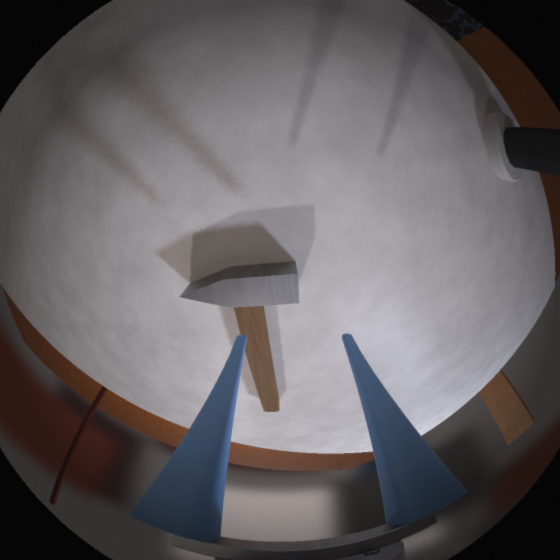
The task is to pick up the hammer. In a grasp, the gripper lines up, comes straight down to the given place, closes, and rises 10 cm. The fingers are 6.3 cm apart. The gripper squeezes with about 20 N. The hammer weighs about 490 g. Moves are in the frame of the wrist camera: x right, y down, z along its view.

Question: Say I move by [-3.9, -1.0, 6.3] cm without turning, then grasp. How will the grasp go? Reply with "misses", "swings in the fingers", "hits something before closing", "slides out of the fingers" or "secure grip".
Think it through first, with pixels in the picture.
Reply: Open fingertips: [217, 307] and [282, 309]
Their height above the table: 0.6 cm
Way in: clear.
The fingers overlap it by 1.4 cm from their tips.
Width at the pads: 2.3 cm
Once gripped, the pads press on it head-on.
Weight: about 490 g
Center of mass: [250, 297], 1.7 cm horizontally from the middle of where it's gripped
The pads can hold that.
Answer: secure grip

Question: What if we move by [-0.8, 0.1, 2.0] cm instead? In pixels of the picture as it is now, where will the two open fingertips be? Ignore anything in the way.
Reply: [240, 331] and [324, 331]

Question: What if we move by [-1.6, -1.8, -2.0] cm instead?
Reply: [212, 314] and [327, 315]

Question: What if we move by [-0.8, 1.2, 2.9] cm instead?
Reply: [243, 341] and [321, 341]

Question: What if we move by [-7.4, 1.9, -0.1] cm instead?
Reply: [154, 354] and [231, 364]

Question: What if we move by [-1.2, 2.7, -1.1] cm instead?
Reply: [227, 379] and [325, 380]
